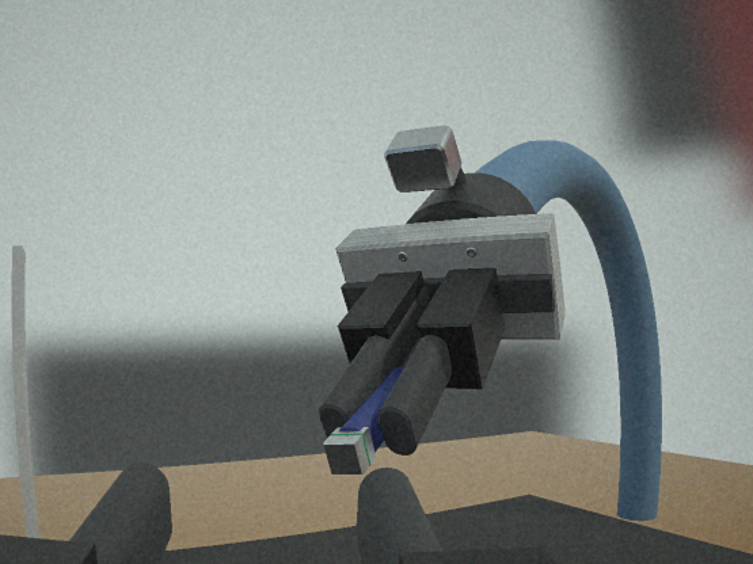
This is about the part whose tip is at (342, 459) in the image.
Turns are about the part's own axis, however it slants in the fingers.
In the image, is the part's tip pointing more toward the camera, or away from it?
Toward
